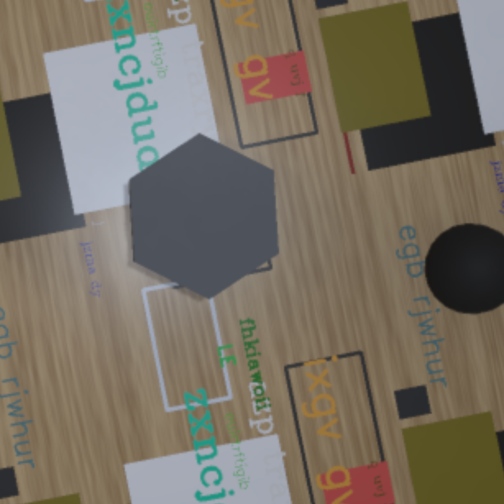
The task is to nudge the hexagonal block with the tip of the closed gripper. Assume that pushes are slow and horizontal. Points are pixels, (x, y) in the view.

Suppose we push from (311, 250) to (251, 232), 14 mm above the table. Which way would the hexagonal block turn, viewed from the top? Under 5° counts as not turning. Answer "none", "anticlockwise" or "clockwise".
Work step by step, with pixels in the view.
In the view, it goes mostly left.
The center of mass is at (201, 217).
The push's line passes through the center of mass.
Pushing left, through the center of mass, slides it with almost no turn.
Answer: none
